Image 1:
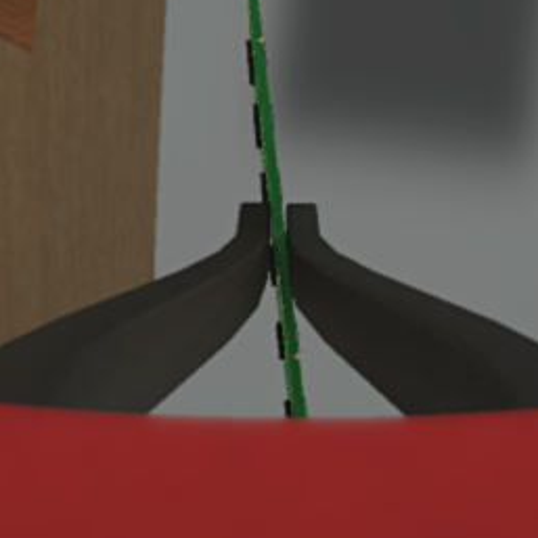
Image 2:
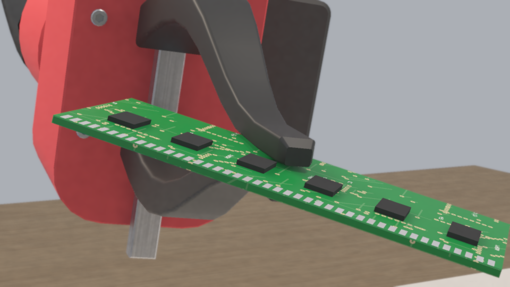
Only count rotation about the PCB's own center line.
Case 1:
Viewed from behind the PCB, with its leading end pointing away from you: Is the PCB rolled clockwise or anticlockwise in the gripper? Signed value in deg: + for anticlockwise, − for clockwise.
7
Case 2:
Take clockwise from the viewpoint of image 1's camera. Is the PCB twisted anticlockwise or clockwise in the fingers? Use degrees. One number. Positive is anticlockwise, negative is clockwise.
7
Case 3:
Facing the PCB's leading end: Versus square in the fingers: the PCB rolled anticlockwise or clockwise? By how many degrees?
7° clockwise
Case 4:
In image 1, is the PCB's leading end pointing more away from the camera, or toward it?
Away
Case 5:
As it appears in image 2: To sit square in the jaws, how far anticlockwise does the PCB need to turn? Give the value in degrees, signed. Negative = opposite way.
7
